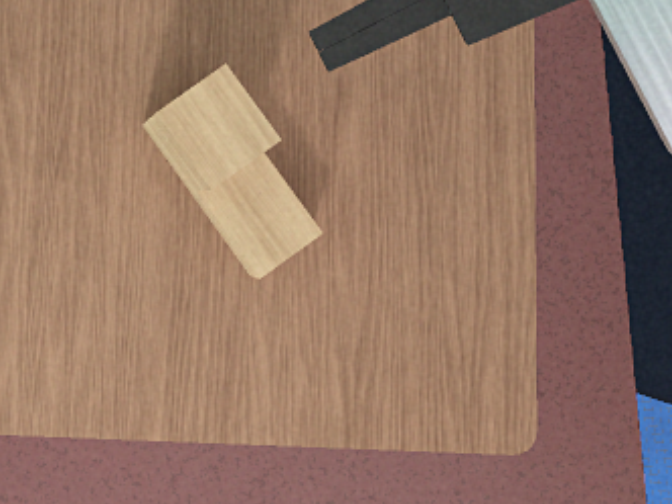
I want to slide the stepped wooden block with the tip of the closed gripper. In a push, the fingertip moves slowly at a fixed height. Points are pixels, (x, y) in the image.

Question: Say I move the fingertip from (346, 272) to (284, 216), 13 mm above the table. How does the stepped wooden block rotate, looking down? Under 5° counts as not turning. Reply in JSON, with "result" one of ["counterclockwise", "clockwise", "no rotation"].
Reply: {"result": "no rotation"}
